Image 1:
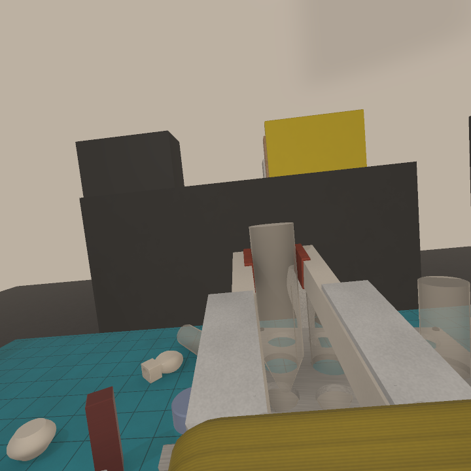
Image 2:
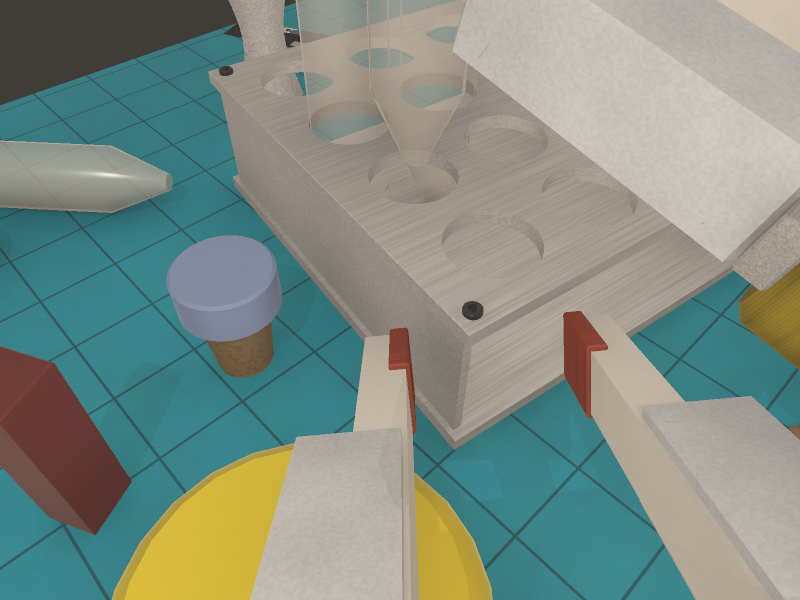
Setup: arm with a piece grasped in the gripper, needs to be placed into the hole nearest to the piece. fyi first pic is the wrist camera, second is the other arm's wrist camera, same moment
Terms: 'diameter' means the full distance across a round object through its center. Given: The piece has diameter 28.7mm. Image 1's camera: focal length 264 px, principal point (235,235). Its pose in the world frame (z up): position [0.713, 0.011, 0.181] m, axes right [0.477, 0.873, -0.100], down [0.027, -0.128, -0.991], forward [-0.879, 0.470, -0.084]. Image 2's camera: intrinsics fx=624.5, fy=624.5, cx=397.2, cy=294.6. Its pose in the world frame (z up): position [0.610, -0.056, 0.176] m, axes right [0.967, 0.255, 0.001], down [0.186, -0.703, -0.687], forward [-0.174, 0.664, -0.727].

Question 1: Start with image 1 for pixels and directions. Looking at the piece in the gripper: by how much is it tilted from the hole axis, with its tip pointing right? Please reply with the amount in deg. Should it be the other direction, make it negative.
0

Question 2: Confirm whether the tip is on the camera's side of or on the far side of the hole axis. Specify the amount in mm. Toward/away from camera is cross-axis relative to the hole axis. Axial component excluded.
far side, 5.7 mm

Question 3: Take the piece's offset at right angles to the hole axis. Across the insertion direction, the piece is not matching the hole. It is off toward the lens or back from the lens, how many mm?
Back from the lens, 5.7 mm.

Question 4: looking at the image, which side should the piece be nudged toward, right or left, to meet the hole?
left

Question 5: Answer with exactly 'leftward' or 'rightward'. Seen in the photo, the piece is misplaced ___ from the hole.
rightward
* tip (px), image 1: (285,389)
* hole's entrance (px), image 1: (277,395)
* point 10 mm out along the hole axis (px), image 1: (276,381)
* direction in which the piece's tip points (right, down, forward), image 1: [0.10, 0.99, 0.08]
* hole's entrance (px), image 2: (413,175)
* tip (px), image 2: (415,159)
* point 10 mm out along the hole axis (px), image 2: (414,149)
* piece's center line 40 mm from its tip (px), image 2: (418,41)
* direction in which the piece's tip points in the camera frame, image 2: [0.00, 0.69, 0.73]
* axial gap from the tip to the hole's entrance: 0.4 mm
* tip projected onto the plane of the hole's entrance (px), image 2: (415,160)
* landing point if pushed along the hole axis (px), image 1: (285,389)

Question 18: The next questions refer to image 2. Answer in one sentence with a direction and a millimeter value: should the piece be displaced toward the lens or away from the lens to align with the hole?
It should be displaced 8.2 mm toward the lens.

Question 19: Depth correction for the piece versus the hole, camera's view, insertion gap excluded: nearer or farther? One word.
nearer
